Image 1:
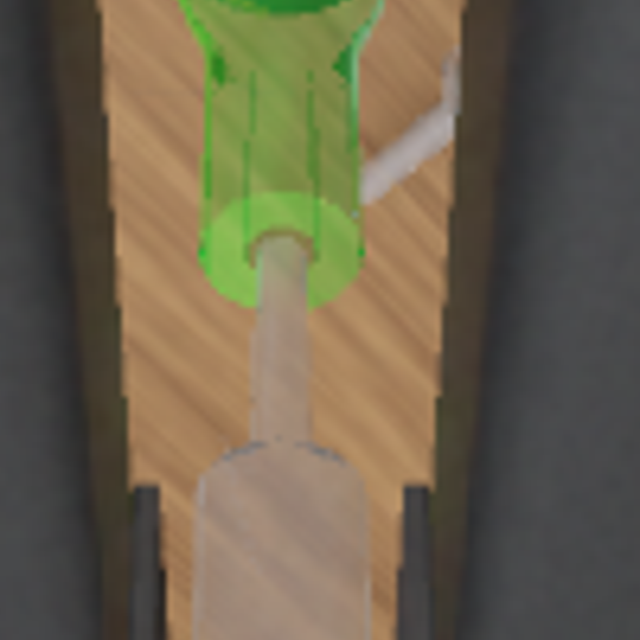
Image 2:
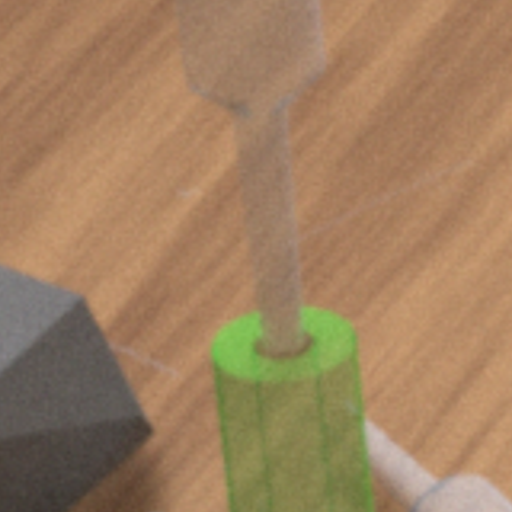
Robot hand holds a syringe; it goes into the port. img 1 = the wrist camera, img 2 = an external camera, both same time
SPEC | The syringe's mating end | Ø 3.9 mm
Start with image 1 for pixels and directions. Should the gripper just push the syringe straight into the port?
Yes. It's lined up and straight, so guide it straight in.

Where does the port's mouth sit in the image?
(281, 253)

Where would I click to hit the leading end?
(281, 254)

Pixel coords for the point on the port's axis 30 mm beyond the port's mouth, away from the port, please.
(281, 591)

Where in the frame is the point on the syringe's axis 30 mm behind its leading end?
(281, 593)

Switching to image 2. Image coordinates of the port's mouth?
(283, 343)

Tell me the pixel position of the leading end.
(283, 341)

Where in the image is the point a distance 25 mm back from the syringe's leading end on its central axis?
(251, 37)

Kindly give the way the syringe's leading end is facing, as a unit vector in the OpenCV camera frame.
[0.12, 0.88, 0.46]

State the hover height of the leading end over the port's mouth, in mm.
0.2 mm

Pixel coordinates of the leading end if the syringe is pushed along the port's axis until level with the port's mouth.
(283, 343)

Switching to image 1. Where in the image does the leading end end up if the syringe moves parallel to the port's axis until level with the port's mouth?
(281, 253)
